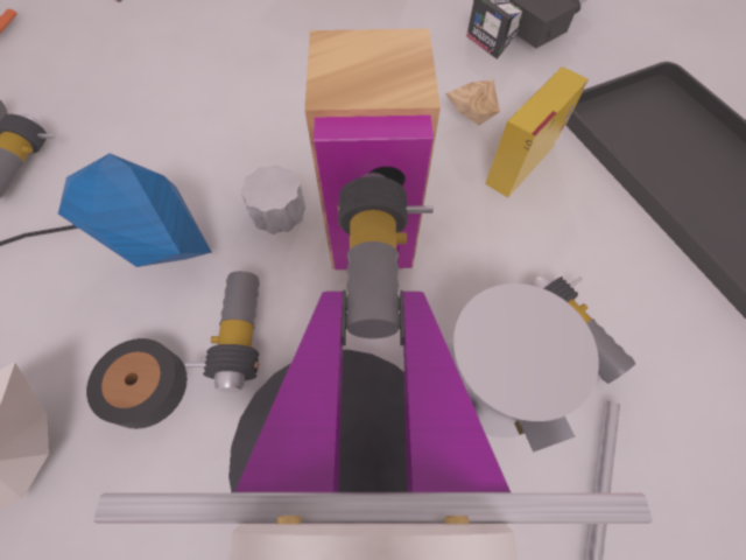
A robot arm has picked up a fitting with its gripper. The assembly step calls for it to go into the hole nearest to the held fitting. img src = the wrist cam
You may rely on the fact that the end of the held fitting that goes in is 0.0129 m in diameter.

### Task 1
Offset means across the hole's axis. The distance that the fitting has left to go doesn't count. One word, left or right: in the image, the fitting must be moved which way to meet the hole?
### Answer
right
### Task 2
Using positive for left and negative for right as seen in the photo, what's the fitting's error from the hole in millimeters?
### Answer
+4 mm
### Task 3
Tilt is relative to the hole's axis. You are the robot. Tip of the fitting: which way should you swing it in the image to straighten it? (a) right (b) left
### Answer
b
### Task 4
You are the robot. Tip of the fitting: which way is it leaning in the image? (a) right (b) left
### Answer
a
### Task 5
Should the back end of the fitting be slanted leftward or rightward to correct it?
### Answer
It should be slanted rightward.
